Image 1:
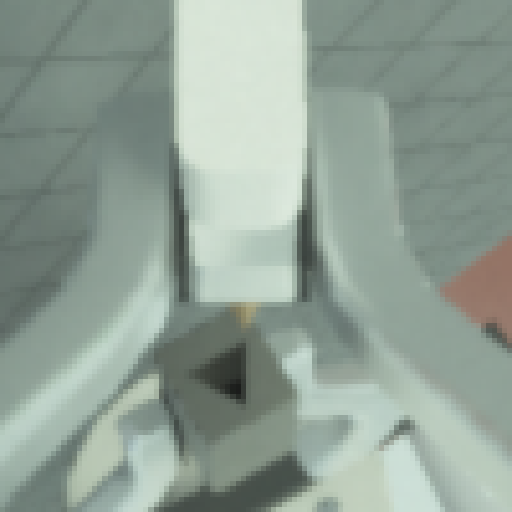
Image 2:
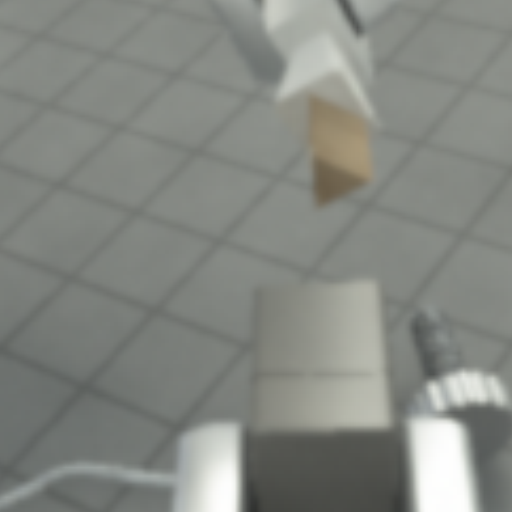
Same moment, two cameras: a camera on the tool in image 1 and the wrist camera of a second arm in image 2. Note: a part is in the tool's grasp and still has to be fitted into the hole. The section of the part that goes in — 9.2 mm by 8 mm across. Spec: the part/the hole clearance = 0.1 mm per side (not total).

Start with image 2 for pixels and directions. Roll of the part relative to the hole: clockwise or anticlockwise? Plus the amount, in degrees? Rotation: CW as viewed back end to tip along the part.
30° clockwise
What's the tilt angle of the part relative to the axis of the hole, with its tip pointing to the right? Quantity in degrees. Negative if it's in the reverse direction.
2
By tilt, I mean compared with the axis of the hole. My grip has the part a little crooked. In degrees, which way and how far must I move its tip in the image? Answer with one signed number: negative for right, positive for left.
2°
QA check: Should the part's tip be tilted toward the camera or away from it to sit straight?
The tip should be tilted 5° toward the camera.
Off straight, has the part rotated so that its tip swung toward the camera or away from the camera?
Away from the camera
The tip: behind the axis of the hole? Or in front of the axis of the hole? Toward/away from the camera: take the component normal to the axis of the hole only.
in front
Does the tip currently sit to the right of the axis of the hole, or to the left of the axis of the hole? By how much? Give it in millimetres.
2.5 mm right
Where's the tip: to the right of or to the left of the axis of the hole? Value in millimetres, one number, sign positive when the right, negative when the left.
2.5
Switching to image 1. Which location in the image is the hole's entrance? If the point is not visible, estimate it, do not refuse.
[225, 373]
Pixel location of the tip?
[244, 287]
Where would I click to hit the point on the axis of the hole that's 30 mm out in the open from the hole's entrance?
[219, 287]
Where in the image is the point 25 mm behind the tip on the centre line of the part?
[242, 210]
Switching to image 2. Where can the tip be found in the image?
[334, 183]
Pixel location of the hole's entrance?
[320, 337]
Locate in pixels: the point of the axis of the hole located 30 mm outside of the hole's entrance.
[316, 195]
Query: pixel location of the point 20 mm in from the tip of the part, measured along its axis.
[325, 98]
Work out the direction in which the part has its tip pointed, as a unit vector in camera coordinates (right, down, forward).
[0.06, 0.79, -0.60]
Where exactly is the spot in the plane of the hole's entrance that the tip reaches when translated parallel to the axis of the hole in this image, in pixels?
[341, 326]
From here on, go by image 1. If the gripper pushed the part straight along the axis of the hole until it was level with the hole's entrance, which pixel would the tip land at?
[246, 374]
